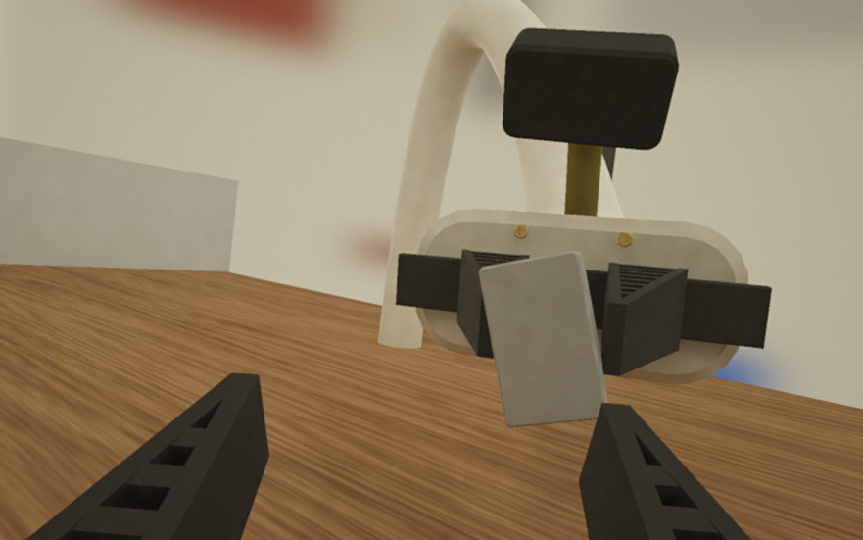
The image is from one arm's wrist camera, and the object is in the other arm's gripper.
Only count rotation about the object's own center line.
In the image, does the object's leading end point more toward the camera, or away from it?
toward

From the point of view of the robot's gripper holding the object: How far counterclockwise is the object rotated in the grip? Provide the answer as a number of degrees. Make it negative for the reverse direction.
-15
